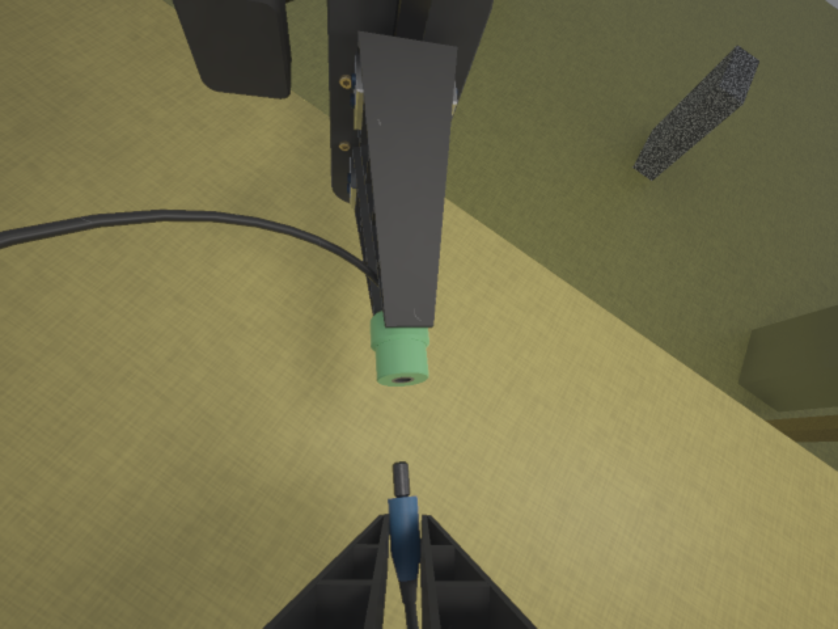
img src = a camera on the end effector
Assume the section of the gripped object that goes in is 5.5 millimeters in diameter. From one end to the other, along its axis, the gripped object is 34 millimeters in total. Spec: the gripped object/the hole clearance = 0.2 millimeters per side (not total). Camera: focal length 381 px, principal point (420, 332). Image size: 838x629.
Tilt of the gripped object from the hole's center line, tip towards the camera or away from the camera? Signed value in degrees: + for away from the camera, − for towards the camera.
0.0
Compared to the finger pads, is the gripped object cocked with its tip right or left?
Left
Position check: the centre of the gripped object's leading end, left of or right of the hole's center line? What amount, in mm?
Left, 3.1 mm
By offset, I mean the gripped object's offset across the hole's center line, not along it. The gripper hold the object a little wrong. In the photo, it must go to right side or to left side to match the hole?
Right side
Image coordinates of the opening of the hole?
(403, 380)
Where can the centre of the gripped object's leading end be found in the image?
(400, 461)
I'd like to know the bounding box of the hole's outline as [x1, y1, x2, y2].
[394, 377, 411, 382]
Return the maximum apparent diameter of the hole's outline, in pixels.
16 px
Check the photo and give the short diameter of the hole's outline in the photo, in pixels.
4 px
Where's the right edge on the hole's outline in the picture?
(411, 379)
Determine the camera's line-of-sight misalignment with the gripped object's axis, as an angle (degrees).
86.2°
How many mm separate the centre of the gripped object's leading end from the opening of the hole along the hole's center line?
27.1 mm
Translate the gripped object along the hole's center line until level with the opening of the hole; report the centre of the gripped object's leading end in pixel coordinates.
(394, 383)
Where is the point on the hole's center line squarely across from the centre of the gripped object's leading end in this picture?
(409, 460)
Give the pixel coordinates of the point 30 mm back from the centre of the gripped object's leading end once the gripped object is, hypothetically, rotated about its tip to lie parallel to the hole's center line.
(406, 564)
